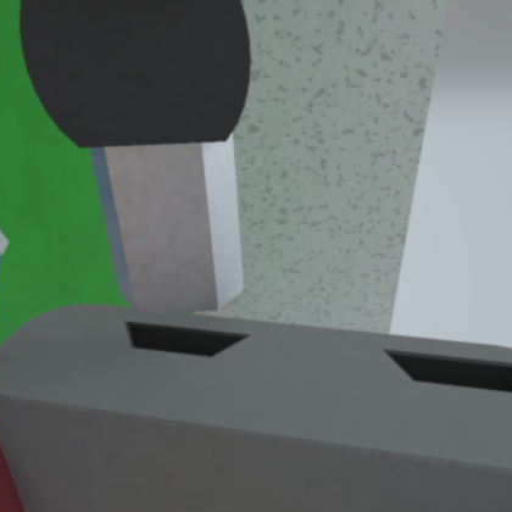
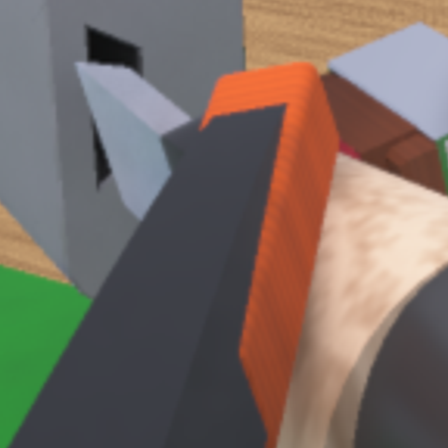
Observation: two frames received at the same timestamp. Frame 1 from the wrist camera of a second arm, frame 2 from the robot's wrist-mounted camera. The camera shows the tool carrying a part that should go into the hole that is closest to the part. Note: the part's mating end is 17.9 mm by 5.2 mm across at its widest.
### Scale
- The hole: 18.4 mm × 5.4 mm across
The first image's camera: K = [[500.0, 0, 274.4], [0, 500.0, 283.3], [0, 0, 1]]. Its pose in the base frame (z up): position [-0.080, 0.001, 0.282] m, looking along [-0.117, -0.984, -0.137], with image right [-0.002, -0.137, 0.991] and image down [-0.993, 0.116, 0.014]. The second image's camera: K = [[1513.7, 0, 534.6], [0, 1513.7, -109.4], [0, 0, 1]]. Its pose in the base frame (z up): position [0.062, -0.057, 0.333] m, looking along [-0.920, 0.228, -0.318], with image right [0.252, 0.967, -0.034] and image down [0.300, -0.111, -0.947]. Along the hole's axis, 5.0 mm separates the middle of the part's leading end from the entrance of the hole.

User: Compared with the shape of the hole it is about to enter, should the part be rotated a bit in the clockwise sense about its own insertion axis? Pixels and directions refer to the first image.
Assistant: Yes

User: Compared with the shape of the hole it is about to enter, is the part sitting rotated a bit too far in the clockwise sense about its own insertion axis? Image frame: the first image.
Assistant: No

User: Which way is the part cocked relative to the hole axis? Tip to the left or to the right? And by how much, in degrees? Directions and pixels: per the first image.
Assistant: 1° right

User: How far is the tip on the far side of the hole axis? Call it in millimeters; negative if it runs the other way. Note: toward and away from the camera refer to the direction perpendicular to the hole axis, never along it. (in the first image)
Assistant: 2

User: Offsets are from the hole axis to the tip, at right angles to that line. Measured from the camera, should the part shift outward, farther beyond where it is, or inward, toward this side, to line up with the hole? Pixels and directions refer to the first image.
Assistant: Inward

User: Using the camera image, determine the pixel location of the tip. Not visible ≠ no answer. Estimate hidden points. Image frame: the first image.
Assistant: (180, 303)

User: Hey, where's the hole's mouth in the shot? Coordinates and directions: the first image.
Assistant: (178, 339)

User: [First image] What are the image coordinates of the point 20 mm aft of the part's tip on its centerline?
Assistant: (159, 162)

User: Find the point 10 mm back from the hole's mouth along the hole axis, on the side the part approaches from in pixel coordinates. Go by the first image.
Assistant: (171, 277)

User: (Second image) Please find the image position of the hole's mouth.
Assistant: (118, 103)

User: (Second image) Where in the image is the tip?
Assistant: (119, 120)

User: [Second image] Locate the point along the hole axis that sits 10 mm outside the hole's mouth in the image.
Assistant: (153, 132)

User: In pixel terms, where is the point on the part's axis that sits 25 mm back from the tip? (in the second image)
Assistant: (219, 210)

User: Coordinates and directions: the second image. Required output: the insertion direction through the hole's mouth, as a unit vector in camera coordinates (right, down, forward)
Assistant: [-0.59, -0.20, 0.78]

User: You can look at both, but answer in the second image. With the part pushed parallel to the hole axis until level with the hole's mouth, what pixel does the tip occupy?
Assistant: (102, 106)

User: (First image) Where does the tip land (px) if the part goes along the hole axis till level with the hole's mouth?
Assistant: (183, 332)

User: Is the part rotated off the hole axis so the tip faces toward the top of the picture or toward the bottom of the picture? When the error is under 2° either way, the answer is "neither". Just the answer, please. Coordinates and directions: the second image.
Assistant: neither
